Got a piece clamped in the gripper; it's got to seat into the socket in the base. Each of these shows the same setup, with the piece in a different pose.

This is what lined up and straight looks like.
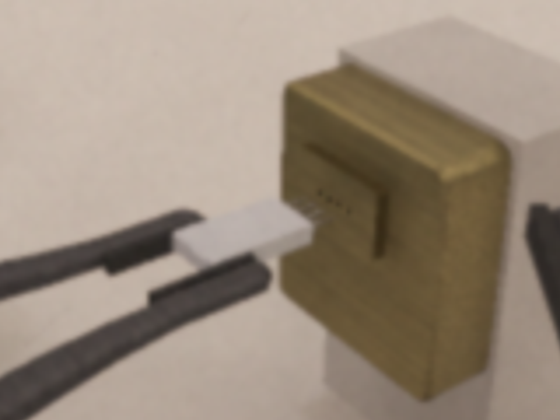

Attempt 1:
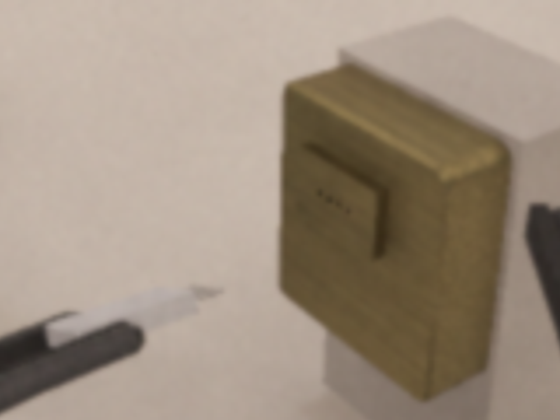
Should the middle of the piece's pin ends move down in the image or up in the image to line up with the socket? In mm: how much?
5.7 mm up
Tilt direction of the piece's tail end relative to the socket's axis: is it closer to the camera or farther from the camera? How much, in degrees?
3° closer
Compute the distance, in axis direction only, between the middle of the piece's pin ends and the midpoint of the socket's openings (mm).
28.1

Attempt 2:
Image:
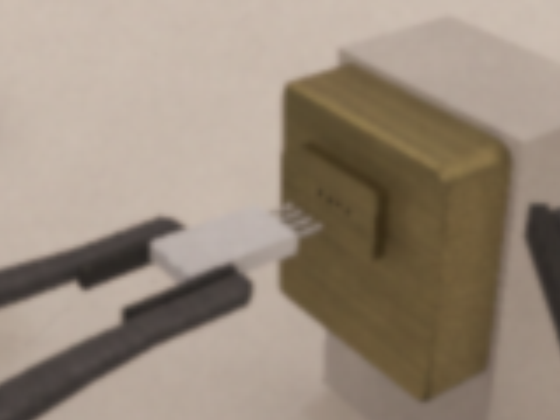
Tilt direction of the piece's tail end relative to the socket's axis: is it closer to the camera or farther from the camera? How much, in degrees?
0°
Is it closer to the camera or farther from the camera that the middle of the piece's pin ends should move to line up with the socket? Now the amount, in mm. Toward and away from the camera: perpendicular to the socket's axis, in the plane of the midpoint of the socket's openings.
5.9 mm farther
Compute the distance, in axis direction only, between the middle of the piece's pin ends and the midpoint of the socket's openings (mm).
10.4

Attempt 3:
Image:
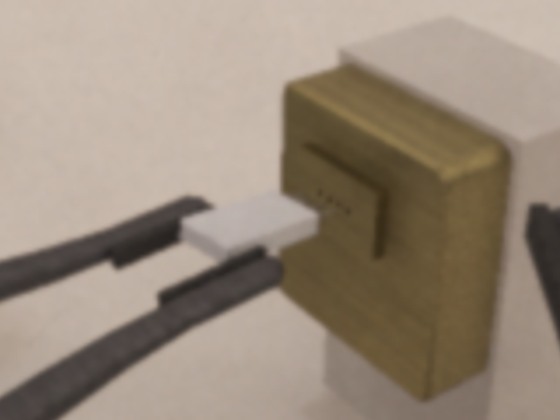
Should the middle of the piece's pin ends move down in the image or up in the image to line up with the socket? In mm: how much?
1.1 mm down
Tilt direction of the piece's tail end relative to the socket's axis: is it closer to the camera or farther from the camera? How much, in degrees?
10° closer
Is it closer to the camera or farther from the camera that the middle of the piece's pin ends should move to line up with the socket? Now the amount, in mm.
0.8 mm farther
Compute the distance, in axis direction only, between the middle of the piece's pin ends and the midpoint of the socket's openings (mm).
3.5
